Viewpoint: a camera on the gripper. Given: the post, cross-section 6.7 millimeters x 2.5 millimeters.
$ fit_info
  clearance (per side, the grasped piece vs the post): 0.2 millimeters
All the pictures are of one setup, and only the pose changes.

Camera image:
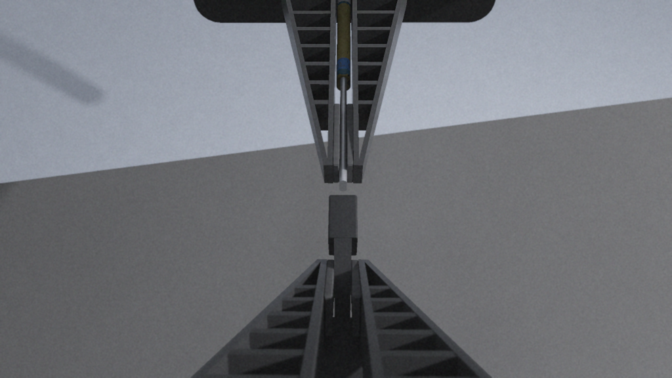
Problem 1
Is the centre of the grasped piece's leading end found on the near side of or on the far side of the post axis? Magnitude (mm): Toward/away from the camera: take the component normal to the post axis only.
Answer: 0.0 mm
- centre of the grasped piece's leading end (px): [343, 204]
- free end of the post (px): [343, 186]
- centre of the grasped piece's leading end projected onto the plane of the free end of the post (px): [343, 186]

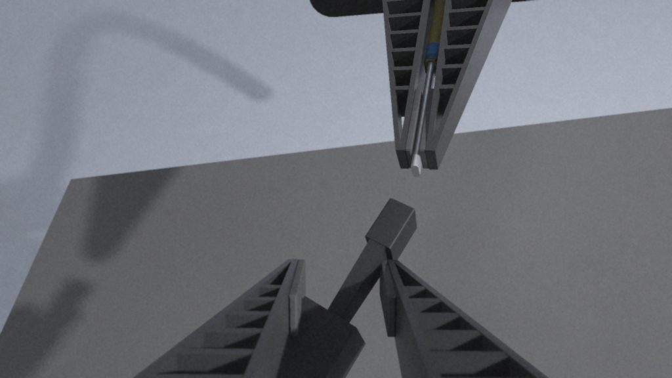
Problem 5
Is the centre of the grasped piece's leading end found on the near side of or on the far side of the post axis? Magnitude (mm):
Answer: 0.1 mm to the far side
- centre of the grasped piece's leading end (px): [404, 212]
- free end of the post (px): [415, 171]
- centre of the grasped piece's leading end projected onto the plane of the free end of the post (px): [411, 170]

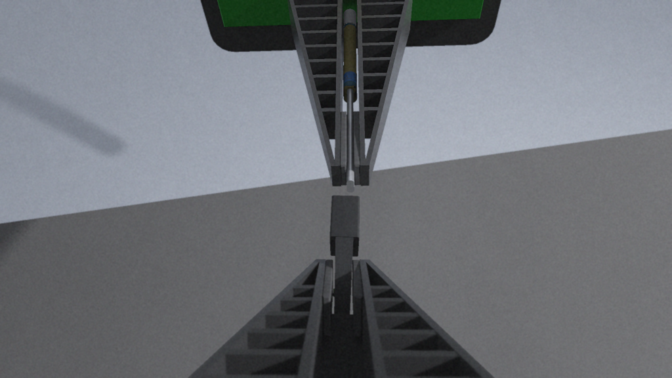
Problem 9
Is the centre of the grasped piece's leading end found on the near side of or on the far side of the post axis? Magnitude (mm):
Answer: 1.1 mm to the near side
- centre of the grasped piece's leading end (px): [345, 206]
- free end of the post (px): [350, 186]
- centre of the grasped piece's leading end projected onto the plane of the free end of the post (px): [345, 184]

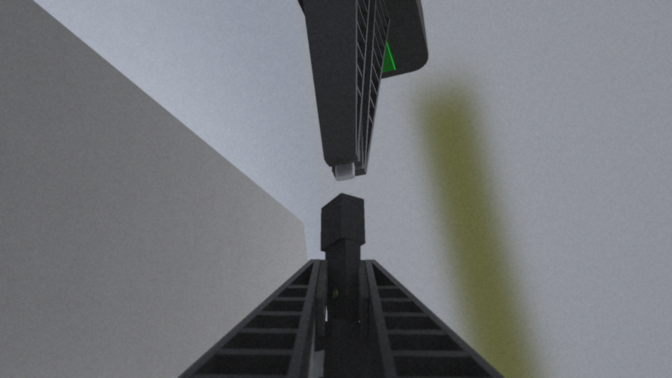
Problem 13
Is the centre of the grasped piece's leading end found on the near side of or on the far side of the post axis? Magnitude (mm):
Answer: 0.9 mm to the near side
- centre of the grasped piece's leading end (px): [342, 203]
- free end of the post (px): [344, 178]
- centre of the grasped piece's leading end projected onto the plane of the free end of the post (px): [342, 176]

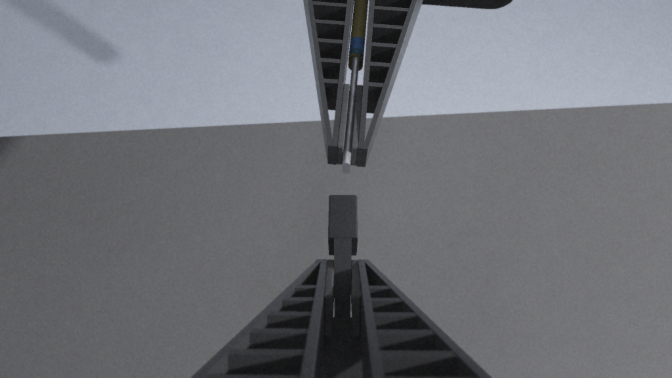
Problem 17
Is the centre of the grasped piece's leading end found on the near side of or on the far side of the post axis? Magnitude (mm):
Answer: 4.2 mm to the far side
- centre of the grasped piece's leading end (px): [343, 204]
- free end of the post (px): [346, 168]
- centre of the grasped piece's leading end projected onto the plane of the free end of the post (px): [345, 174]

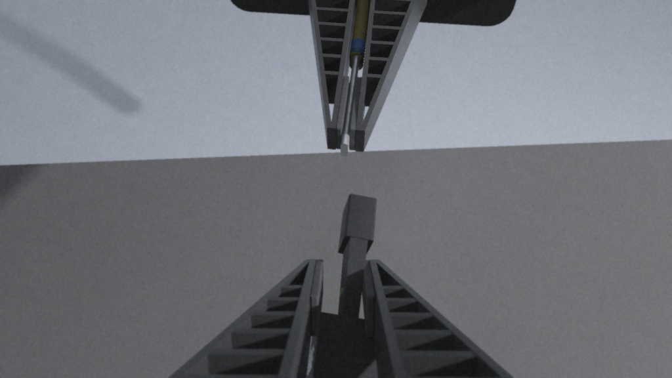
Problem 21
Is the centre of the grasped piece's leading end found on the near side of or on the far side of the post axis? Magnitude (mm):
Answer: 4.1 mm to the far side
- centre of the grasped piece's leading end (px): [359, 205]
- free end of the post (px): [344, 150]
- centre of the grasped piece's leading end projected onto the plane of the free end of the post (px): [363, 160]

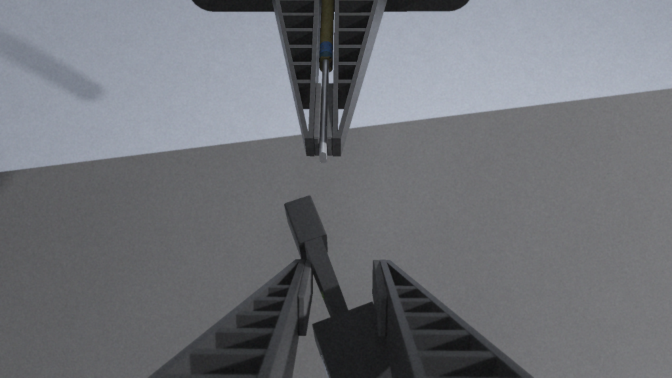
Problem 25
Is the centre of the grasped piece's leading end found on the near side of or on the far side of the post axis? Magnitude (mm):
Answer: 4.7 mm to the near side
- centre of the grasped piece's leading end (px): [298, 209]
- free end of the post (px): [322, 157]
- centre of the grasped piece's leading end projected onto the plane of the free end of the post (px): [302, 149]

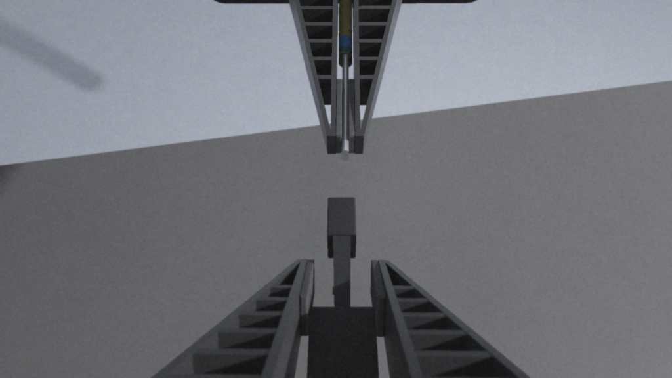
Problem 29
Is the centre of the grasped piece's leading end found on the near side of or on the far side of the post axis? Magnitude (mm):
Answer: 0.3 mm to the far side
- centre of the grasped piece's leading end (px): [341, 209]
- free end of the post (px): [345, 155]
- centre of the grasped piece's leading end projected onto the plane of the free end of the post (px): [341, 156]
